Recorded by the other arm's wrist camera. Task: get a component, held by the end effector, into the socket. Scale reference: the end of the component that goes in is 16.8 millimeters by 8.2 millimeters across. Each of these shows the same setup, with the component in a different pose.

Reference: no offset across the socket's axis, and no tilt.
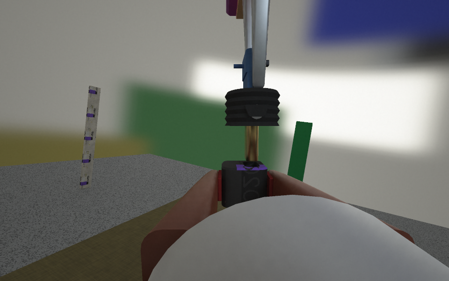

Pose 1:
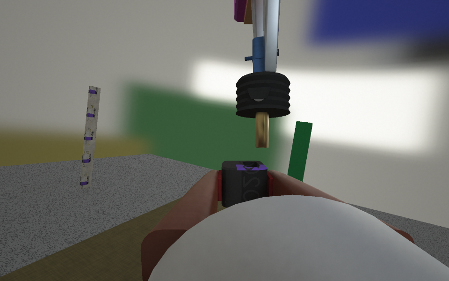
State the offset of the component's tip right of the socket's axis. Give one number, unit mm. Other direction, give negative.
8
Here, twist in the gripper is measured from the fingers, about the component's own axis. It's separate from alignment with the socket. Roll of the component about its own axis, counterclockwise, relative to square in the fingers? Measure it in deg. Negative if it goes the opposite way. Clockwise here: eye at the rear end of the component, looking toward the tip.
-16
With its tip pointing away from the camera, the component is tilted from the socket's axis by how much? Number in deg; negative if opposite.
-6
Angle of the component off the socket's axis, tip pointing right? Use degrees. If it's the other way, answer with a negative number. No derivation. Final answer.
1
